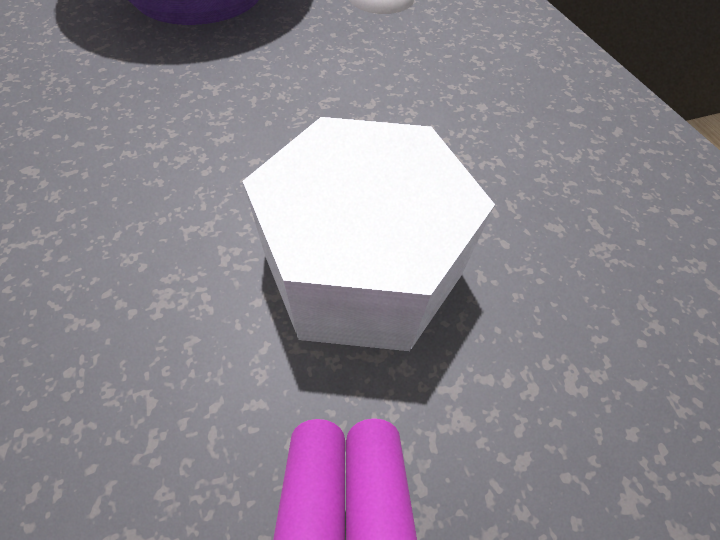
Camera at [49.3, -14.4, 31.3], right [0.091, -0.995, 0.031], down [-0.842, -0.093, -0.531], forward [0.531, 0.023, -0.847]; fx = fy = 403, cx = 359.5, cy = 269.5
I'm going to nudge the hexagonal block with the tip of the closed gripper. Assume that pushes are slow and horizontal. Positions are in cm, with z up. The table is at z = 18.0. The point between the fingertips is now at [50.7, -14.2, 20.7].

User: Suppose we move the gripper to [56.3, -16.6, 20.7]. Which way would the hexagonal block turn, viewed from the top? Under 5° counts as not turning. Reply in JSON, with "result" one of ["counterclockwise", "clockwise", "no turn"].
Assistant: {"result": "counterclockwise"}
